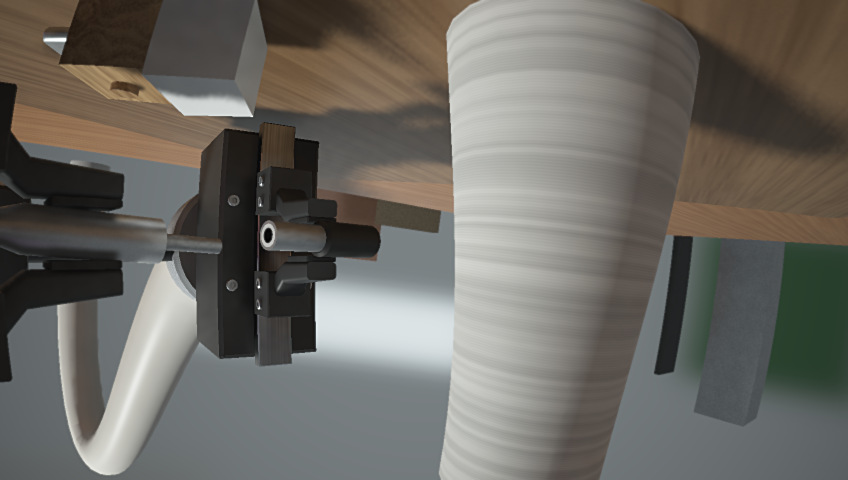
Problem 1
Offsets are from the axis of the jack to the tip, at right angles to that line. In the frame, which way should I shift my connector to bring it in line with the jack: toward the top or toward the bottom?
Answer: top

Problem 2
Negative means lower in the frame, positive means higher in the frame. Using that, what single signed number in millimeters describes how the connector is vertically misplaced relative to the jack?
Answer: -4 mm

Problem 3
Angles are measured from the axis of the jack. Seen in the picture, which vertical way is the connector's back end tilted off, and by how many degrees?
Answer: Up, 2°
